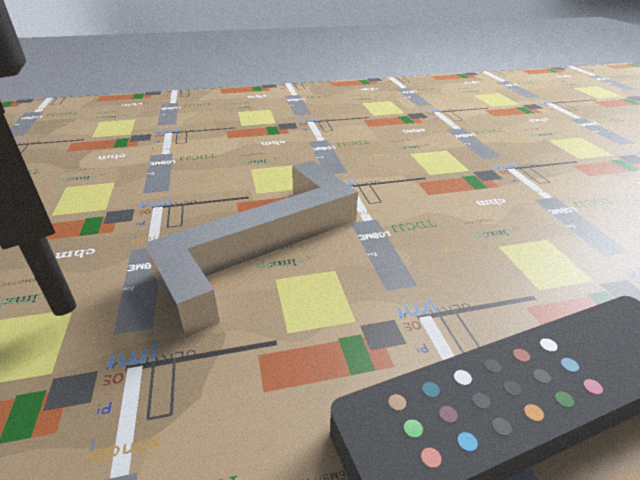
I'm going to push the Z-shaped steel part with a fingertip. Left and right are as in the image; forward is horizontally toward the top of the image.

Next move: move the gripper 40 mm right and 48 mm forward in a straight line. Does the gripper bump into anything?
Yes.
